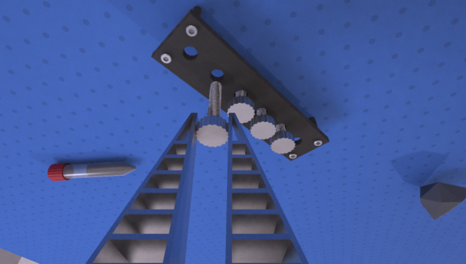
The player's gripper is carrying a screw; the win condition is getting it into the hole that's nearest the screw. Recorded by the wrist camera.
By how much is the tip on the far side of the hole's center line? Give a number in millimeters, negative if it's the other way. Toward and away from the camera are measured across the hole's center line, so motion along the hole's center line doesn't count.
4.5

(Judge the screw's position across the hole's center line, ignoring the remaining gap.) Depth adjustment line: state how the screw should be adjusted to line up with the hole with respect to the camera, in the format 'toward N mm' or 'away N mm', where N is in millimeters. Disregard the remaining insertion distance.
toward 4.5 mm

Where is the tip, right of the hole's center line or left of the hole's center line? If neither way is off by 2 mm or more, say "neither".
neither

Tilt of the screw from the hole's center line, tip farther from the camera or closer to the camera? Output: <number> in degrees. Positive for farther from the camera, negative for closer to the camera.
0

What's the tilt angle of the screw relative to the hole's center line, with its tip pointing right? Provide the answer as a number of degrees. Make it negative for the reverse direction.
-1
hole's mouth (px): x=217, y=75
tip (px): x=216, y=85
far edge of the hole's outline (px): x=216, y=81
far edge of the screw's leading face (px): x=215, y=90
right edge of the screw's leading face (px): x=221, y=86
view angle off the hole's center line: 35°
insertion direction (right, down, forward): [0.02, -0.72, 0.69]
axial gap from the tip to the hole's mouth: 2.7 mm
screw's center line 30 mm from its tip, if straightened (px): x=211, y=126
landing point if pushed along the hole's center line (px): x=216, y=82
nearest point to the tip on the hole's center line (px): x=216, y=78
